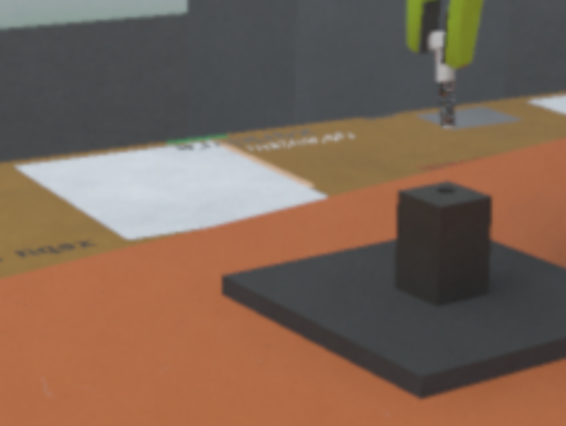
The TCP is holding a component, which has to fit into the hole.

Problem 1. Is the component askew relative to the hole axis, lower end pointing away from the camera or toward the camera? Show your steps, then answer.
If it were straight, the component would be seen about 76° from end-on
It's seen about 94° from end-on
Its rear end leans 94 - 76 = 18° away from the camera, so its lower end points toward the camera
Answer: toward
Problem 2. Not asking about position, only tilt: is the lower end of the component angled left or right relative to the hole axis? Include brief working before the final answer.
Lower end at (448,127)
30 mm back along its center line: (443,41)
If it were straight, that would be at (451,42)
The difference has a component of 8.1 px left
At about 2.94 px/mm, that's 8.1 / 2.94 = 2.8 mm
Its rear end leans asin(2.8 / 30) = 5° that way, so its lower end points right
Answer: right
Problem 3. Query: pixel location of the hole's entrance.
(446,190)
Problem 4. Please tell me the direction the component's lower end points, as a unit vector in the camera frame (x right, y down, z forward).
[0.04, 0.99, -0.13]
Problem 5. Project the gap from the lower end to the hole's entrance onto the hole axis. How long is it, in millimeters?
22.7 mm
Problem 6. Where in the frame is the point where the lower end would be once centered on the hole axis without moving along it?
(448,127)
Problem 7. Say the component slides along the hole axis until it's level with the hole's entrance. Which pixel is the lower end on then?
(446,191)
